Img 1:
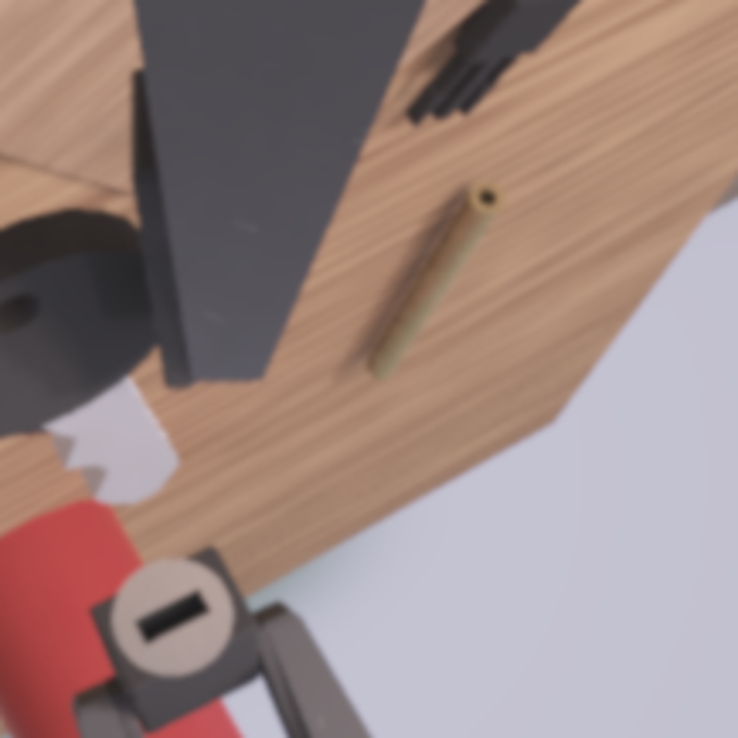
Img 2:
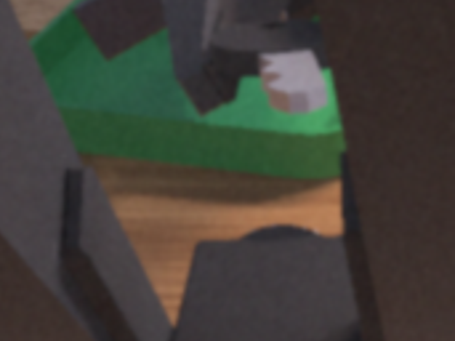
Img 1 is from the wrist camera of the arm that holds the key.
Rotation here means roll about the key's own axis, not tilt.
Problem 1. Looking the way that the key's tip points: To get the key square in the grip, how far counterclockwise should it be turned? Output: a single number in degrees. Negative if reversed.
-26
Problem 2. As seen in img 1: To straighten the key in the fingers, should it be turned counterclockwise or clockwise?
Clockwise
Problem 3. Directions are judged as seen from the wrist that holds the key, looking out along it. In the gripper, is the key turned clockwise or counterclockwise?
Counterclockwise
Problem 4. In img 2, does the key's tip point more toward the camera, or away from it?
Toward
